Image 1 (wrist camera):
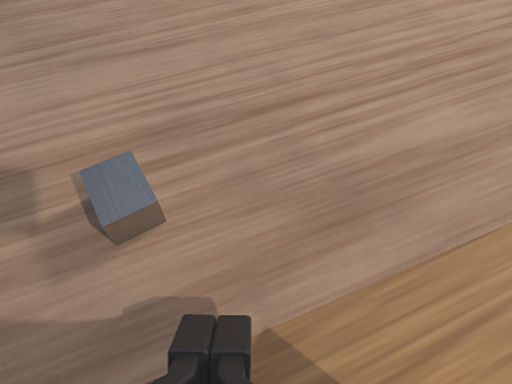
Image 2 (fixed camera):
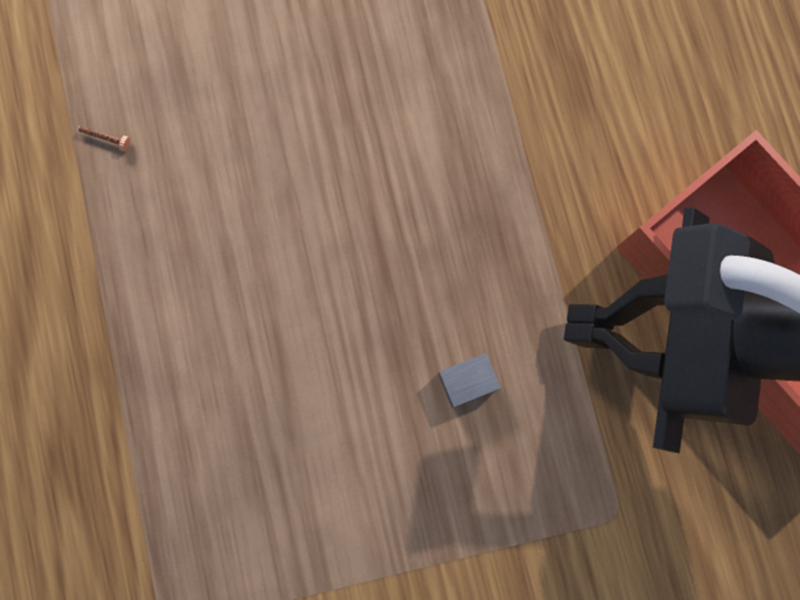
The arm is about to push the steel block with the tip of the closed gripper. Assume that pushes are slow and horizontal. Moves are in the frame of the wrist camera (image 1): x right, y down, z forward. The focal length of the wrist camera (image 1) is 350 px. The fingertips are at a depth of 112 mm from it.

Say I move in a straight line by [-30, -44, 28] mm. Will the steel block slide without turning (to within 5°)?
No.

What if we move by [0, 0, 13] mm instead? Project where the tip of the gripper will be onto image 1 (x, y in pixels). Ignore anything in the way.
[220, 329]

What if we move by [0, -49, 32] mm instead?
[225, 191]
